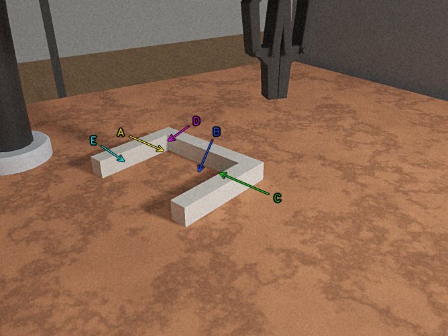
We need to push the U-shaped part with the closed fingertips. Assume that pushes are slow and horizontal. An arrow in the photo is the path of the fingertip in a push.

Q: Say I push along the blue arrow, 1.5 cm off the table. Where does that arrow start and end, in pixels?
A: From (212, 140) to (198, 171)

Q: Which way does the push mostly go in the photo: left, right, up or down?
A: down

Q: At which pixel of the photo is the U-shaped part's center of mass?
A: (186, 162)

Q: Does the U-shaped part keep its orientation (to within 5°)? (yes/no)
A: no
